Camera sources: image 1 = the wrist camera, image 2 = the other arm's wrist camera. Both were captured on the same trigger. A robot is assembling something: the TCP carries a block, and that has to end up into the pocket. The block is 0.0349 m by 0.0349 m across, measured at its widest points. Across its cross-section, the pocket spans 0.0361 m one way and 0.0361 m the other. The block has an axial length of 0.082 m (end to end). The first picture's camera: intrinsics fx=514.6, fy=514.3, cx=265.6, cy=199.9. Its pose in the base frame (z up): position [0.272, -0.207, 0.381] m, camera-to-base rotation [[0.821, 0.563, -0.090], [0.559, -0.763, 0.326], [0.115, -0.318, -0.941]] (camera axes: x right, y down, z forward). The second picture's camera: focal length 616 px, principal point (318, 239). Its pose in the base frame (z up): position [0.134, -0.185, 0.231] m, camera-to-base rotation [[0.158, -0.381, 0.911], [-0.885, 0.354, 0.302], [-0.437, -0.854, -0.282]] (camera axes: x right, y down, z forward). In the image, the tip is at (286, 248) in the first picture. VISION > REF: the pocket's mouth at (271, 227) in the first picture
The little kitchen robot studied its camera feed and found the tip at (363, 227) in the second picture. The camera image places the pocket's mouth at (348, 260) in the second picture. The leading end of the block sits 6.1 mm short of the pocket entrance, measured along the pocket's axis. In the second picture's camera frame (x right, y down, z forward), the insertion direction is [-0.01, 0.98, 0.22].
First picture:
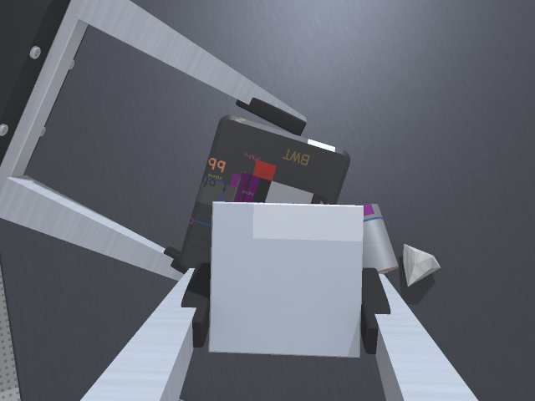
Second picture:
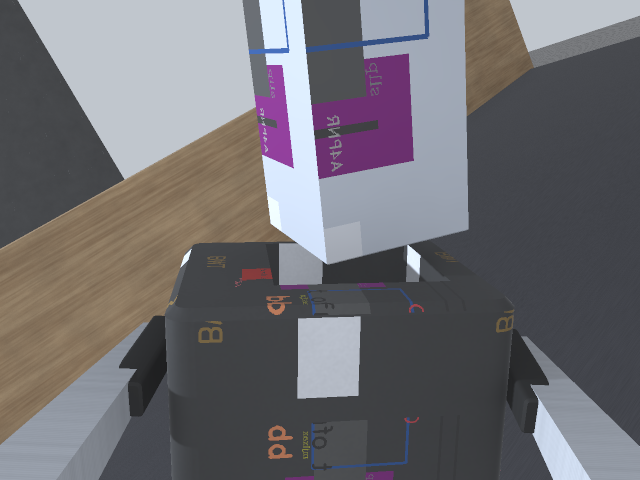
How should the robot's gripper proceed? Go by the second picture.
Swing the block's back end 5.9° to the right and 6.5° away from the viewer, pivoting on its tip. Twist it 15.9° clockwise, as seen from its back end. Move the block 3 mm to the left and 8 mm toward the viewer. Then guide it straight in.
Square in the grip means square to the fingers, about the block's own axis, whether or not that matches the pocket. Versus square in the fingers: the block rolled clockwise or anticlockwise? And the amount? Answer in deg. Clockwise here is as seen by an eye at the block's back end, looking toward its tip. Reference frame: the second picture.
0.0°
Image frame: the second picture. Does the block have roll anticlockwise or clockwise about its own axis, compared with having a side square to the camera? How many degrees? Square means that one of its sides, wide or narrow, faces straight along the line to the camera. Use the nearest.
Anticlockwise, 26.1°
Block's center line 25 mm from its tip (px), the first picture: (286, 254)
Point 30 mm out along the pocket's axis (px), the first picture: (273, 244)
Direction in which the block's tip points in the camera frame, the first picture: [0.04, 0.01, 1.00]
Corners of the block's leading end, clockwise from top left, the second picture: (270, 225), (390, 199), (468, 230), (327, 265)
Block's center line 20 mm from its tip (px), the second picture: (357, 144)
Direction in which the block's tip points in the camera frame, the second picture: [0.10, 0.94, 0.32]
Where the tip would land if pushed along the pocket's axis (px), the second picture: (362, 252)
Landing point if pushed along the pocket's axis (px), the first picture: (285, 244)
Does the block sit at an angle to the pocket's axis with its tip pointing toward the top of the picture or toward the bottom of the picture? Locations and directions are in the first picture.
Down
